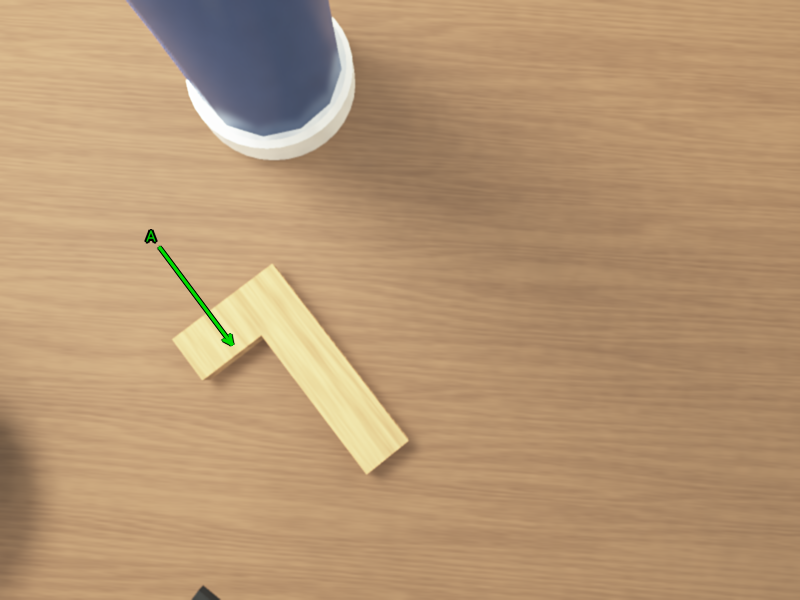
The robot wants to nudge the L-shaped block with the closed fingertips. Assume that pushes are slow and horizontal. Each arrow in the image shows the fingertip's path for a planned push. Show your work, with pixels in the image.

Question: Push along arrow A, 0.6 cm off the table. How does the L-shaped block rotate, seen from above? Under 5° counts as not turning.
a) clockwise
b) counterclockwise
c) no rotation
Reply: Center of mass: (295, 359)
Path: (159, 247) to (231, 343)
Looking along the push, its line passes 2.2 cm right of the center of mass.
Pushing on the right turns it counterclockwise.
Answer: b
